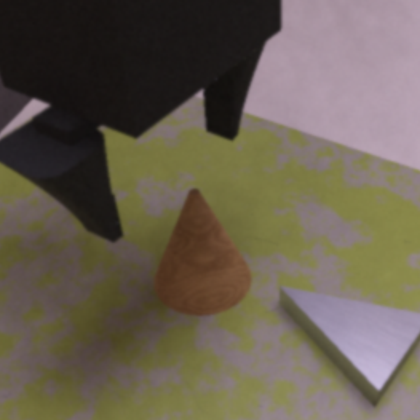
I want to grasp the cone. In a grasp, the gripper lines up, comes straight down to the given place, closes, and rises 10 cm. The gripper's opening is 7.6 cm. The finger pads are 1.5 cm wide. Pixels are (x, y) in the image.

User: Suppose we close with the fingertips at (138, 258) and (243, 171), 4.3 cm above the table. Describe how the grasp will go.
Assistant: It's held firmly, and lifts cleanly.
